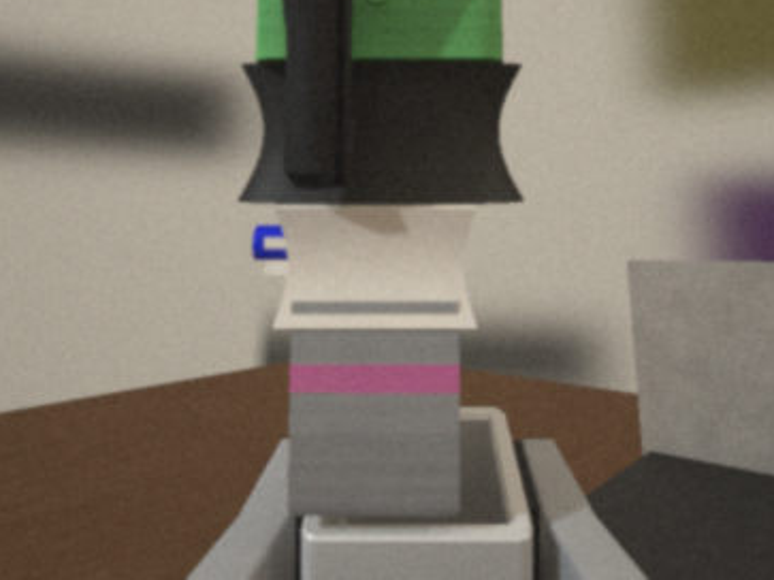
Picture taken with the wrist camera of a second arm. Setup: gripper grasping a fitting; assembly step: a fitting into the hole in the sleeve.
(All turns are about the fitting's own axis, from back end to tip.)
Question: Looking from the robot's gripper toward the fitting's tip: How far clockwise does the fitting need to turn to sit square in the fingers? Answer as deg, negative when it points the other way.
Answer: 30

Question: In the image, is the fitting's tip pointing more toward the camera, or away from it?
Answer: Away
